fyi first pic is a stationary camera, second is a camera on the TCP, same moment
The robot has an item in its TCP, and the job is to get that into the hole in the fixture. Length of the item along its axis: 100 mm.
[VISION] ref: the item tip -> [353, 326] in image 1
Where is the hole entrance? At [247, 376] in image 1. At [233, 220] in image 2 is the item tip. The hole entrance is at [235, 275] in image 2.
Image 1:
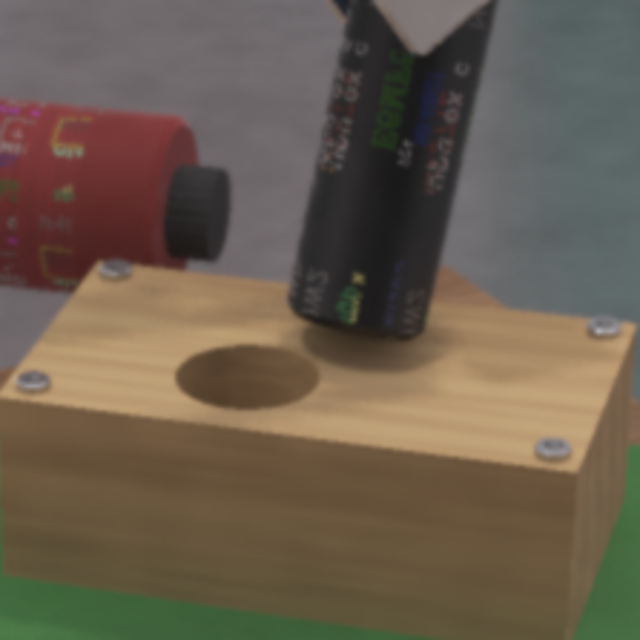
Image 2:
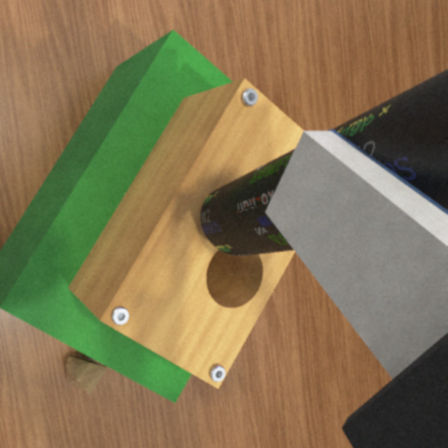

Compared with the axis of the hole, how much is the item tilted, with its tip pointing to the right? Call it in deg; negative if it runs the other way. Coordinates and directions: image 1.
-11

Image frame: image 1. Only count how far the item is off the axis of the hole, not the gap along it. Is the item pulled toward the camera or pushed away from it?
pushed

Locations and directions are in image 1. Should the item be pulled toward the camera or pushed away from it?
pulled

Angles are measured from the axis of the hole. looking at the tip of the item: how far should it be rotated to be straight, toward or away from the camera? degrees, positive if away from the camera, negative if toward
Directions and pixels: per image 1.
+19°
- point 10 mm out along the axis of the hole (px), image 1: [247, 329]
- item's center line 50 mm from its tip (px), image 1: [409, 69]
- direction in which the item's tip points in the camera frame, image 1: [-0.20, 0.96, 0.20]
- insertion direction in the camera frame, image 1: [0.02, 0.87, 0.50]
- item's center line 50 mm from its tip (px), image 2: [333, 190]
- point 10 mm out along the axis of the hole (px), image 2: [254, 282]
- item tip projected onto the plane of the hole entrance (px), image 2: [225, 219]
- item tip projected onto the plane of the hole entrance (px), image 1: [352, 347]
